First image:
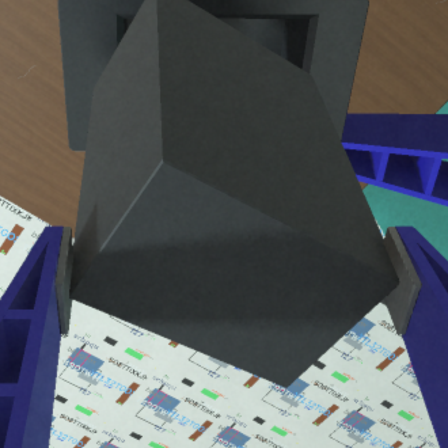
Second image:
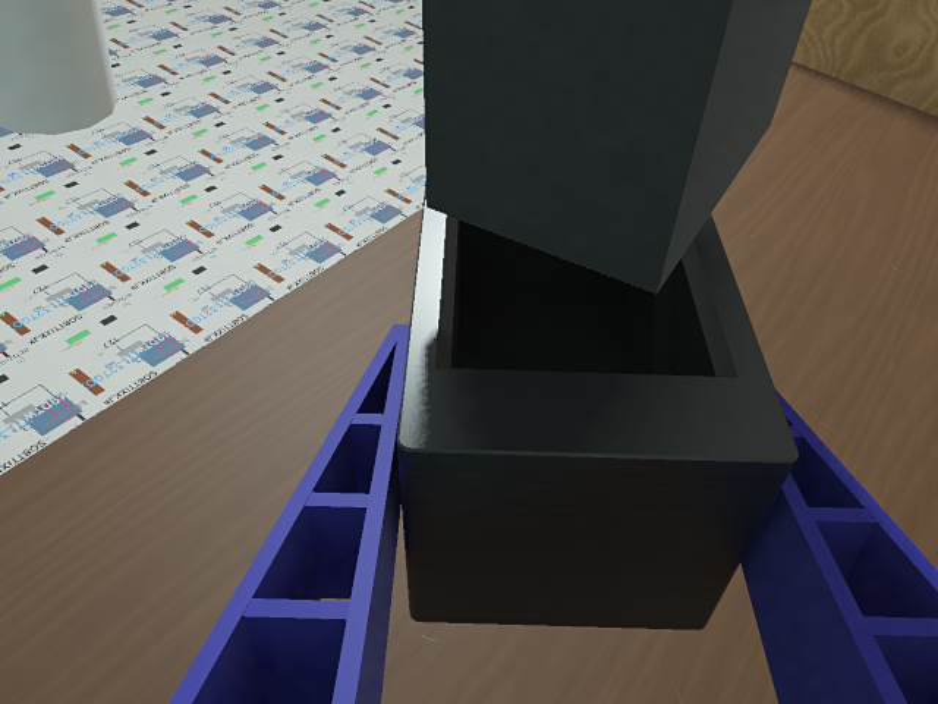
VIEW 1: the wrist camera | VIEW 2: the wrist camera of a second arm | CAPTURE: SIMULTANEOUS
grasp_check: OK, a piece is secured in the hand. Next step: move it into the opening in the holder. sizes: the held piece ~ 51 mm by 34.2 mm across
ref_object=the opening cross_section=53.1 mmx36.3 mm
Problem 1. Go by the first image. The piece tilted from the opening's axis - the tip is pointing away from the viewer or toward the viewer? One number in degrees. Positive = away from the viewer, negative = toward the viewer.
0.0

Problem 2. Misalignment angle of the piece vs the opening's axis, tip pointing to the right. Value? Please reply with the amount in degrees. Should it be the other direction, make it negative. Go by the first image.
0.0

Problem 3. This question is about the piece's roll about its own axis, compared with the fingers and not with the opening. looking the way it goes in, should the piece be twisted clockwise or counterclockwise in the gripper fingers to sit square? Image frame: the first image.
counterclockwise

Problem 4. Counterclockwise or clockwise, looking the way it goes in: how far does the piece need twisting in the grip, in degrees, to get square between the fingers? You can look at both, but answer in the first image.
counterclockwise, 30.3 degrees

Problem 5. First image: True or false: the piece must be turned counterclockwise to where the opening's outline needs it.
True

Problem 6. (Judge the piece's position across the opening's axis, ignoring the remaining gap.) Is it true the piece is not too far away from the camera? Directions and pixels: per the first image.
Yes

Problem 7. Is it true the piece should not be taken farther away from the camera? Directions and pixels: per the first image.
No

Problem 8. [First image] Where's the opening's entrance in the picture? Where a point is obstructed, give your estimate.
(213,81)

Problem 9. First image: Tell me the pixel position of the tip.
(202,81)

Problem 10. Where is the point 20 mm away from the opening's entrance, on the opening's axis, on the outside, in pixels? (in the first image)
(218,112)

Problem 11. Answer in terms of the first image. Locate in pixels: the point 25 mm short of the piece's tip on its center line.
(208,124)

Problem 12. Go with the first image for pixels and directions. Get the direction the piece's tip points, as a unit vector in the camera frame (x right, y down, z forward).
[-0.01, -0.63, 0.78]

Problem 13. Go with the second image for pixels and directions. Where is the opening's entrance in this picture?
(570,243)

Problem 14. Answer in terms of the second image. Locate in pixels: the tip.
(612,164)

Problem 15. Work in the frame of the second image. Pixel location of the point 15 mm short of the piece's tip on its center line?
(629,68)

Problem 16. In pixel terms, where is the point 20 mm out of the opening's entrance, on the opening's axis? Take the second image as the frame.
(587,128)

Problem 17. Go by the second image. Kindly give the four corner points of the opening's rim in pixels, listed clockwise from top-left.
(461,153), (657,159), (720,366), (450,358)

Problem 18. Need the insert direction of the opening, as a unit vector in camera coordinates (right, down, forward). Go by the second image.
[-0.02, 0.71, 0.71]

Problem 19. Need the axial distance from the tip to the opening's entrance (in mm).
12

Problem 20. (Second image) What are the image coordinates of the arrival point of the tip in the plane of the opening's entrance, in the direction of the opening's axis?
(601,228)

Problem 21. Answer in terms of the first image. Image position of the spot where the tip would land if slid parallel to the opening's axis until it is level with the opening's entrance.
(199,64)

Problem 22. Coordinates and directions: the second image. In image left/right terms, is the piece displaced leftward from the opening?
No
